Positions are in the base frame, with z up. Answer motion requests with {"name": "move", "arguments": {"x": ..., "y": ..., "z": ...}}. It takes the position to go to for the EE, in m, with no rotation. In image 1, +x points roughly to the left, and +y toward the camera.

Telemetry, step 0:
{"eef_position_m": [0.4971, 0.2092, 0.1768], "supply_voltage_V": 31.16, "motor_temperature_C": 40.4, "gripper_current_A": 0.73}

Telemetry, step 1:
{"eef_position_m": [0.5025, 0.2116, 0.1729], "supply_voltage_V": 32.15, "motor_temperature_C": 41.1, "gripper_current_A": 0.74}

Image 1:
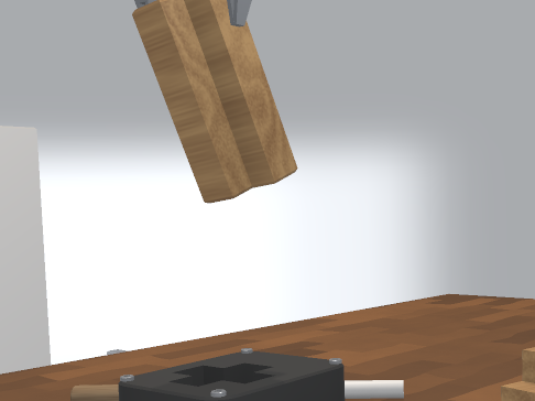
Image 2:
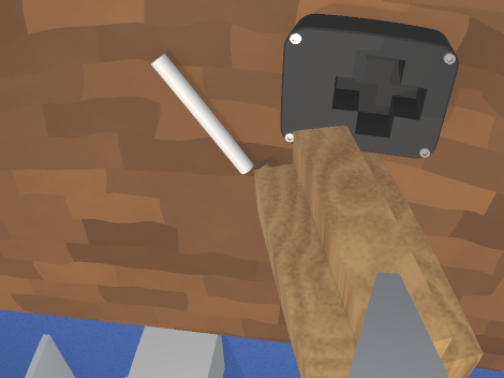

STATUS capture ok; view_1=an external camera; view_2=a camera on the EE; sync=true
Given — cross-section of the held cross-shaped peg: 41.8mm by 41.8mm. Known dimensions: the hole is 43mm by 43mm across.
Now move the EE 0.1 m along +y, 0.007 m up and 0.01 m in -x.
{"name": "move", "arguments": {"x": 0.4925, "y": 0.3116, "z": 0.1799}}
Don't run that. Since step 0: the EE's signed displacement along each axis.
[0.0054, 0.0024, -0.0039]
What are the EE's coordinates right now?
[0.5025, 0.2116, 0.1729]
